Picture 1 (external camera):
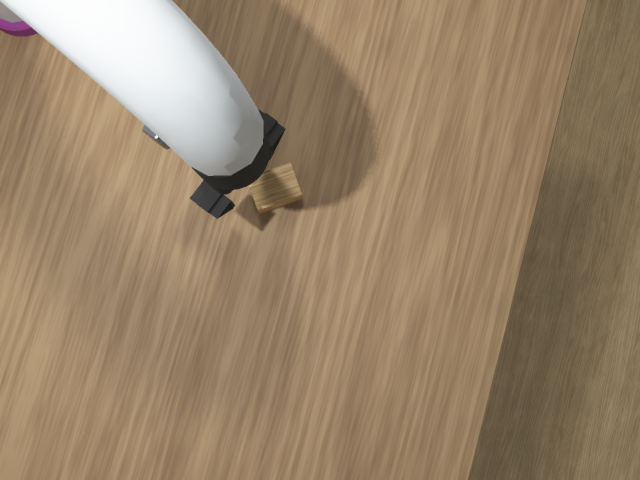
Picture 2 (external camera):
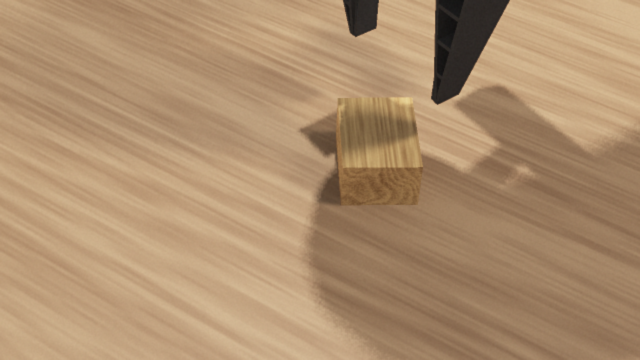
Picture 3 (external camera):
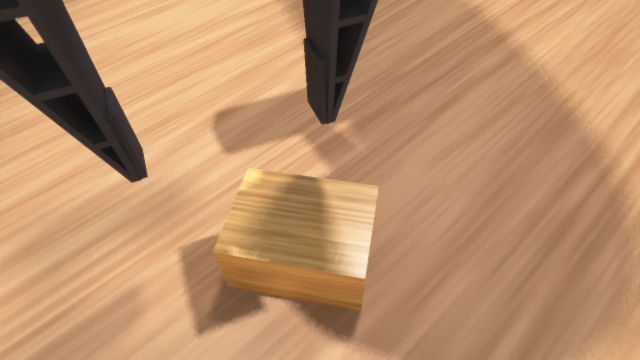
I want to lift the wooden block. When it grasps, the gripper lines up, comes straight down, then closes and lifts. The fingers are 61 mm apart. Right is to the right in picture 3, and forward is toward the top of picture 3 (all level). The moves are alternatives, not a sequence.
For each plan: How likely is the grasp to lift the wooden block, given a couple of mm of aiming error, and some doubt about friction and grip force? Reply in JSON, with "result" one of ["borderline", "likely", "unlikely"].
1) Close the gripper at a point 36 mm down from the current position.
{"result": "unlikely"}
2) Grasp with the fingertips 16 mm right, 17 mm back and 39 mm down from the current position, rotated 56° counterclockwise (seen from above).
{"result": "likely"}
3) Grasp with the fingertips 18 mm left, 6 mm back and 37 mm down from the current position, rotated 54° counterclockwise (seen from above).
{"result": "unlikely"}
